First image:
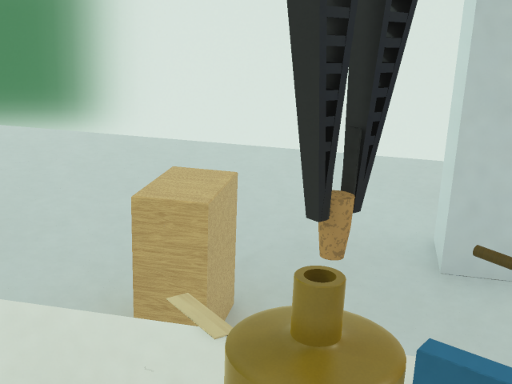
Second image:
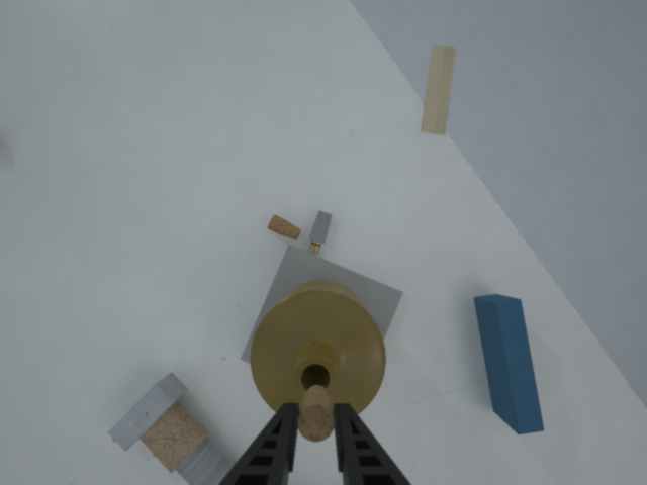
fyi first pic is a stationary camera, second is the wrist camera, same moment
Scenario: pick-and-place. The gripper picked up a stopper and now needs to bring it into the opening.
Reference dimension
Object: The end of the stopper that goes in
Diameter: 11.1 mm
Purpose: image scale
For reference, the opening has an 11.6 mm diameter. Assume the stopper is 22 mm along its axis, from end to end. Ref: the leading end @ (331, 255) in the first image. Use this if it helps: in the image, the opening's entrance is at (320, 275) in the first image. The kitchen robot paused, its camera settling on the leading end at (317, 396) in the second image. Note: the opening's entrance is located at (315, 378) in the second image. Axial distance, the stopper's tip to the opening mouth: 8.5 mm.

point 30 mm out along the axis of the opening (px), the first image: (325, 194)
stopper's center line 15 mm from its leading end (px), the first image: (335, 214)
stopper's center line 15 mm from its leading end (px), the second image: (316, 413)
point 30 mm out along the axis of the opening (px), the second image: (311, 410)
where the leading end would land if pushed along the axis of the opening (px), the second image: (317, 388)
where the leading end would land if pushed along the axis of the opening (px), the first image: (329, 278)

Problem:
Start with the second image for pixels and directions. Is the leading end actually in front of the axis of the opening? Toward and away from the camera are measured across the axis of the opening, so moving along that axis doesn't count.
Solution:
no

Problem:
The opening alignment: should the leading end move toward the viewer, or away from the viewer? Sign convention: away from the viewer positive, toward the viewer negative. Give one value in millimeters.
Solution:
-4

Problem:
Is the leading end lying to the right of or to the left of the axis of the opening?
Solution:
right

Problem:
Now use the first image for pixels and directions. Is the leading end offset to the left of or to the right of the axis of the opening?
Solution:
right

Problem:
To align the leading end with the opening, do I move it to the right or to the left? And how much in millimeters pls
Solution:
left, 4 mm
